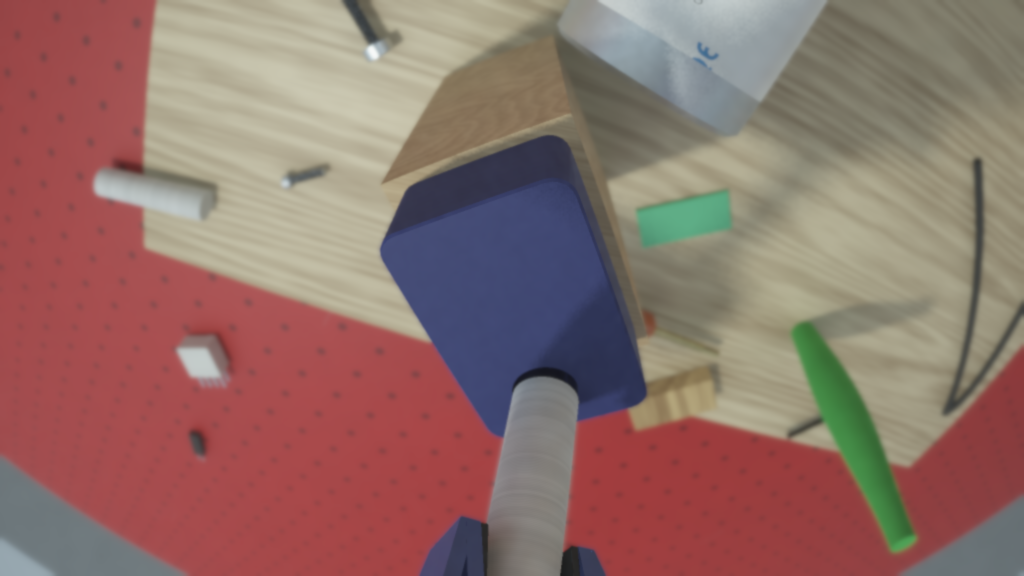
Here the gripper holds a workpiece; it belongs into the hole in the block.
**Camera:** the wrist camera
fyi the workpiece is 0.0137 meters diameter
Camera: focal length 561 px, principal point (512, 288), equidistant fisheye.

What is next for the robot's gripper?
Swing the workpiece's tail end 7 deg right, pivoting on its tip. Then slide it straight in.
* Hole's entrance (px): (545, 391)
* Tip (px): (545, 399)
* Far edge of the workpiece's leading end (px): (545, 420)
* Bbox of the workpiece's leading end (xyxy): [512, 377, 578, 420]
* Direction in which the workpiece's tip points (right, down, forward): [0.15, -0.60, 0.79]
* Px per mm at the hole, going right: 4.7
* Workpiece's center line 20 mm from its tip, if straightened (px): (546, 477)
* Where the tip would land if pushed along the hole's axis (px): (545, 391)
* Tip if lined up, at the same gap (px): (545, 399)
